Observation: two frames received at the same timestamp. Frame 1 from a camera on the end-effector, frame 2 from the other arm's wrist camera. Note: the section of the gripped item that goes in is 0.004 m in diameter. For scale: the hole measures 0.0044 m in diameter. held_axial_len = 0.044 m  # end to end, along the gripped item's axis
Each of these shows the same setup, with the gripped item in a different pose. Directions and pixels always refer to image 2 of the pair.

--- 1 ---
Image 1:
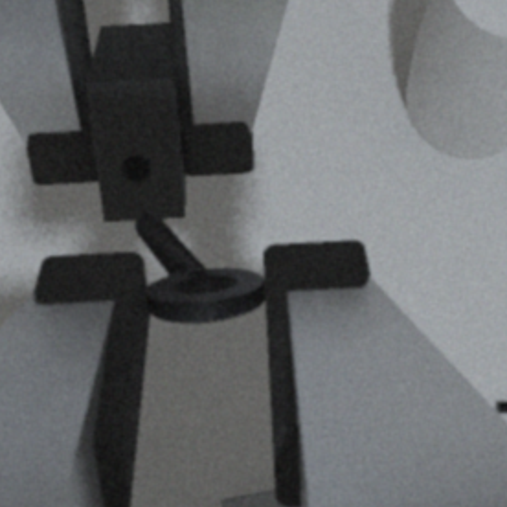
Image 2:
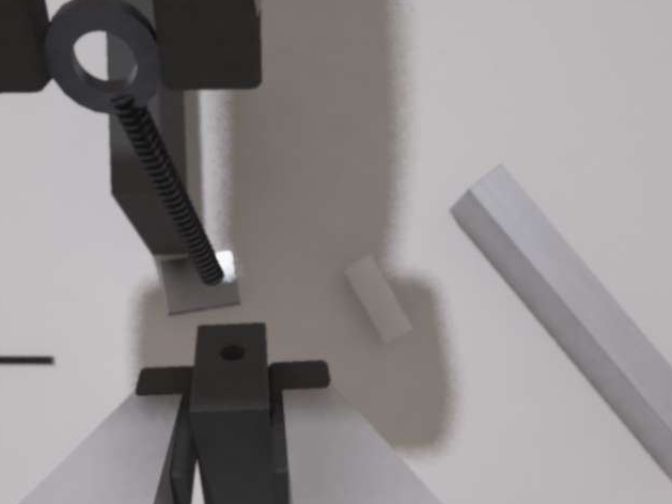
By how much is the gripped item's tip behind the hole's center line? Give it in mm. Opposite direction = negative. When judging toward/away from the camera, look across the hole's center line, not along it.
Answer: 2

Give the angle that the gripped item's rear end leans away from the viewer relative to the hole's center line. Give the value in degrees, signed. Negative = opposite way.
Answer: -14.0

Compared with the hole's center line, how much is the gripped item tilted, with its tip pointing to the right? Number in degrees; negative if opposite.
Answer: 14.4
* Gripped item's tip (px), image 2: (213, 277)
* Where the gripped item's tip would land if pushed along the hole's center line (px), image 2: (220, 344)

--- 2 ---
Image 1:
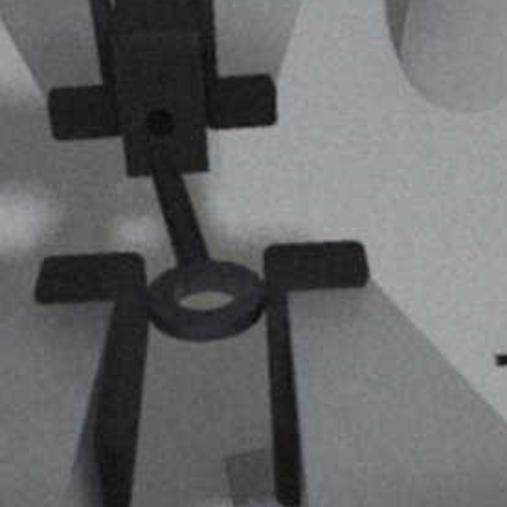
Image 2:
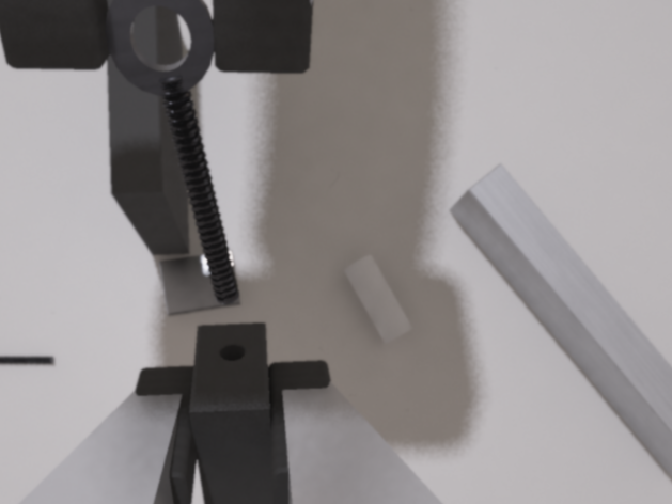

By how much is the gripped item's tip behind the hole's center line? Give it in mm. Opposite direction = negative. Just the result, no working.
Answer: -2

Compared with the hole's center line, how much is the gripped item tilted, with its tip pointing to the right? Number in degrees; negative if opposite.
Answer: 7.8
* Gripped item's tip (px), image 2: (228, 297)
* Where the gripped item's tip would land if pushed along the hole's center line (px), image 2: (233, 357)

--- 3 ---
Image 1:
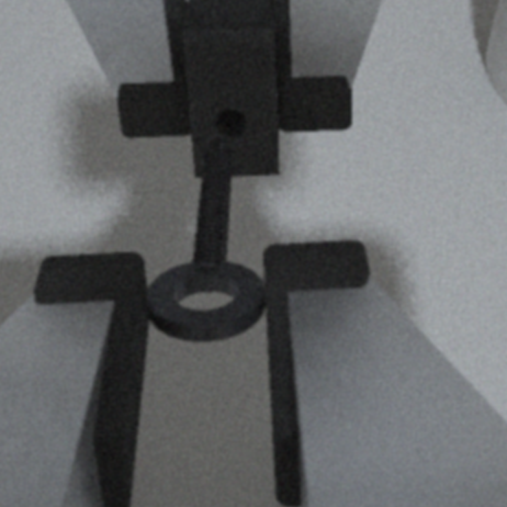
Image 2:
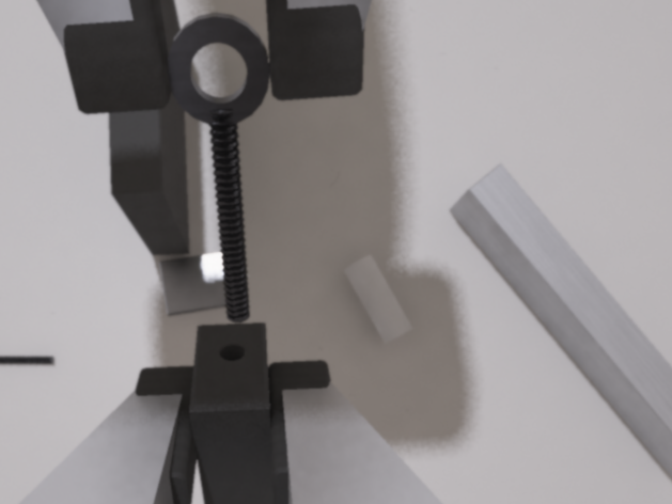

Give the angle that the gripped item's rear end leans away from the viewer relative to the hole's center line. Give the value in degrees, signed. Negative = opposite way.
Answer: 0.0

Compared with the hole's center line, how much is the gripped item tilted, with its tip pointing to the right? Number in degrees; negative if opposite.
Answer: 0.0
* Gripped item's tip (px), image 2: (238, 316)
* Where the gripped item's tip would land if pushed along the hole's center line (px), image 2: (241, 351)
